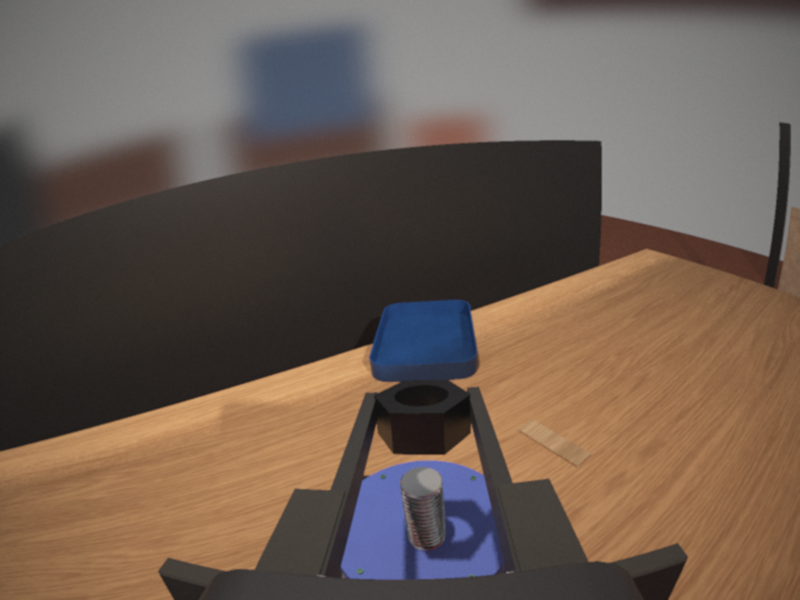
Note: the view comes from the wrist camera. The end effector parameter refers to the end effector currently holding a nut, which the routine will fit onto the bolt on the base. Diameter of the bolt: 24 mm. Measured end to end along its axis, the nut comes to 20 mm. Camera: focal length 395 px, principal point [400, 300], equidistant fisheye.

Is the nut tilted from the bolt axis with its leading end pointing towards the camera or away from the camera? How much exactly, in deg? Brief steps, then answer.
If it were straight, the nut would be seen about 48° from end-on
It's seen about 62° from end-on
Its tail end leans 62 - 48 = 14° away from the camera, so its leading end points towards the camera
Answer: towards, 14°
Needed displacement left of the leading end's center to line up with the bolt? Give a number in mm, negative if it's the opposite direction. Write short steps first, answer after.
Leading end at [423, 434], bolt at [421, 481]
Gap along the axis ≈ 39.7 mm
Pushed straight on, it lands at [428, 487]
Its miss has a component of 6.7 px right
Scale that way ≈ 1.87 px/mm
Offset = 6.7 / 1.87 = 3.6 mm
Answer: 3.6
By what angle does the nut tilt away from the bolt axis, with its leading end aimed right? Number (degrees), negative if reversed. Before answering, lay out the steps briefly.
Leading end at [423, 434]
20 mm back along its center line: [421, 395]
If it were straight, that would be at [420, 401]
The difference has a component of 1.4 px right
At about 2.24 px/mm, that's 1.4 / 2.24 = 0.6 mm
Its tail end leans asin(0.6 / 20) = 2° that way, so its leading end points left
Answer: -2
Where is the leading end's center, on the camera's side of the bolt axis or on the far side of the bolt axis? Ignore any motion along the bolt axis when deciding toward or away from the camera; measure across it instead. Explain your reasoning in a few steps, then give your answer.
Leading end at [423, 434], bolt at [421, 481]
Gap along the axis ≈ 39.7 mm
Pushed straight on, it lands at [428, 487]
Its miss has a component of 7.1 px towards the camera
Scale that way ≈ 1.36 px/mm
Offset = 7.1 / 1.36 = 5.2 mm
Answer: camera's side
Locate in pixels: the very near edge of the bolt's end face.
[422, 496]
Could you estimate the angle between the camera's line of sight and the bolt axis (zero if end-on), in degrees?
41°
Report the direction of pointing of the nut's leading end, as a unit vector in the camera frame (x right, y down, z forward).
[0.07, 0.99, 0.15]
